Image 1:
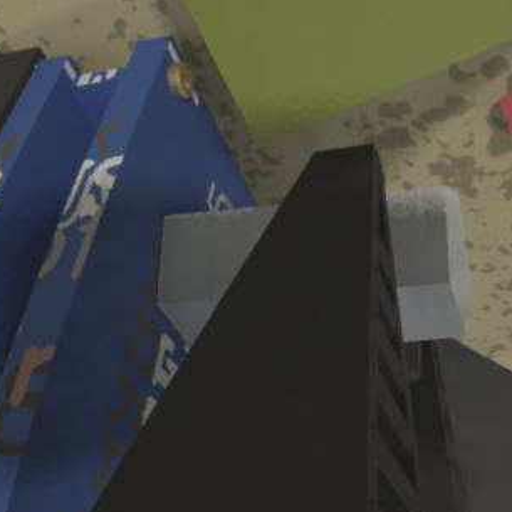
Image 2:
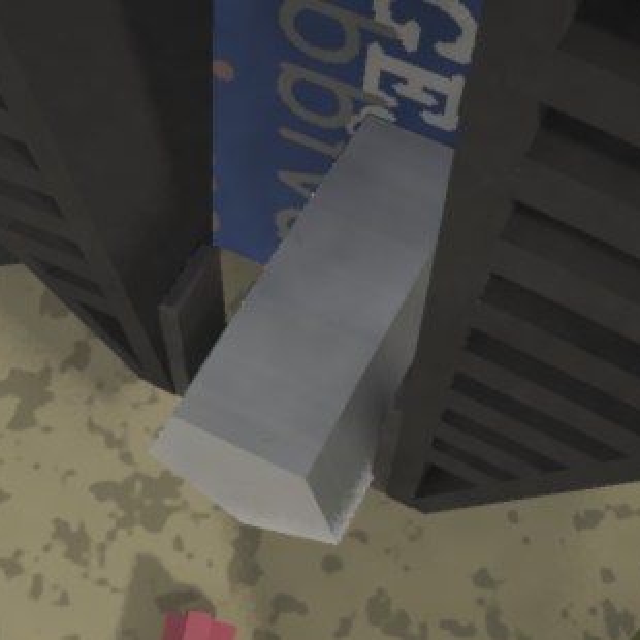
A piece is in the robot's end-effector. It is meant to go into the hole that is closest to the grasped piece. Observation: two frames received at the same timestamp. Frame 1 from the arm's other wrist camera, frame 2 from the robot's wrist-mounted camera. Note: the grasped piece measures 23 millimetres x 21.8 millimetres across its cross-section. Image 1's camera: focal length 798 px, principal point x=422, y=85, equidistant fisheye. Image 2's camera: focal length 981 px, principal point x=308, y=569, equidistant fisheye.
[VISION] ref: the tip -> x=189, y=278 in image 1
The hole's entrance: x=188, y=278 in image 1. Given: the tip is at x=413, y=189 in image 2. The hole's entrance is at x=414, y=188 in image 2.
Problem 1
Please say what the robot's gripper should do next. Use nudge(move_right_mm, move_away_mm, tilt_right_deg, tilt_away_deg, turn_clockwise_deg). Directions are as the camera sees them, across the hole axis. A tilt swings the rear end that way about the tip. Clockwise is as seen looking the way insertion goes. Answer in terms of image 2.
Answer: nudge(0.0, 0.0, 0, 0, 0)
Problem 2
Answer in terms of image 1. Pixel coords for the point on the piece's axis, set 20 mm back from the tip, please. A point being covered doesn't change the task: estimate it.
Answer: x=304, y=270
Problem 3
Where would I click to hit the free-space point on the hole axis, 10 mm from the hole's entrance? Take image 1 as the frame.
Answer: x=244, y=274
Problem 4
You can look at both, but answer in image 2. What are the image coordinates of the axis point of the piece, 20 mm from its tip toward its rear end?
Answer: x=342, y=309
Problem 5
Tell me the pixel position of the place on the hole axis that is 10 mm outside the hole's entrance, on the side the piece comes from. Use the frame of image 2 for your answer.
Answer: x=380, y=245
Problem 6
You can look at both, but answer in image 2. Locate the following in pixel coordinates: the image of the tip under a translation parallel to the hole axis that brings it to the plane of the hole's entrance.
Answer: x=414, y=188
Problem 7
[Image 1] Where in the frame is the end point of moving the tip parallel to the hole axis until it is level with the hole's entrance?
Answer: x=188, y=278
